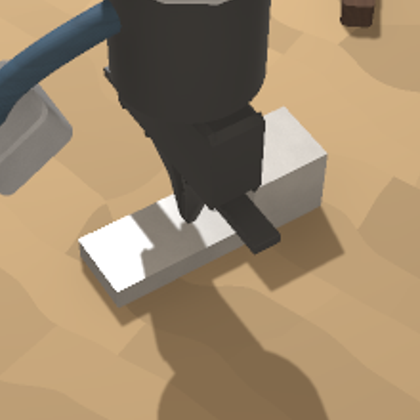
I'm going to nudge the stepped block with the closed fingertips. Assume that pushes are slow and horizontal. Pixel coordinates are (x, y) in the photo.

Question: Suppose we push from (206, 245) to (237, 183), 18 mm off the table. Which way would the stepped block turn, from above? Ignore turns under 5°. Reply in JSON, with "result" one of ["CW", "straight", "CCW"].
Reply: {"result": "straight"}
